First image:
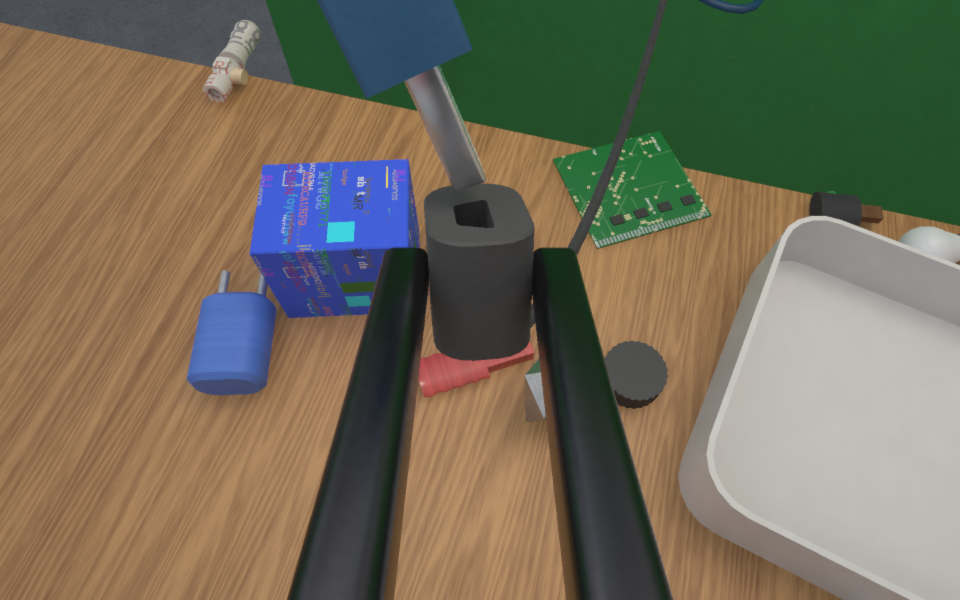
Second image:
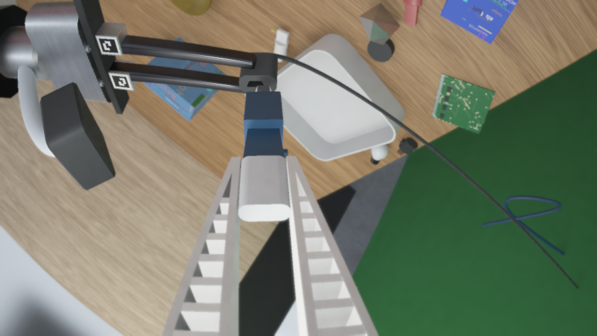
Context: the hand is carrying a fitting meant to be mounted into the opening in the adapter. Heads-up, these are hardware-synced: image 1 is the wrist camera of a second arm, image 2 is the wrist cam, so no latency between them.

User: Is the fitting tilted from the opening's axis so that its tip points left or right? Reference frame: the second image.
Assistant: Left

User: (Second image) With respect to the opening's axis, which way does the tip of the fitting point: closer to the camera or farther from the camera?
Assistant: Farther

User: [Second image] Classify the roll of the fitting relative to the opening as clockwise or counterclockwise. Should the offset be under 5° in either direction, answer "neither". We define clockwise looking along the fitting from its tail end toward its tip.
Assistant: neither
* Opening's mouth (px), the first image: (472, 214)
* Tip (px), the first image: (468, 178)
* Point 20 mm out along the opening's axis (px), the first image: (470, 83)
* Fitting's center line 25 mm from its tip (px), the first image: (399, 22)
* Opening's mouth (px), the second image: (255, 84)
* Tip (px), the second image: (263, 89)
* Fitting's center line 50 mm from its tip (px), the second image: (263, 135)
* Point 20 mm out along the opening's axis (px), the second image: (253, 109)
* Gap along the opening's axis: 4.0 mm
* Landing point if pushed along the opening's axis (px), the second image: (263, 84)
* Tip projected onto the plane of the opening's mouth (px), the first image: (469, 201)
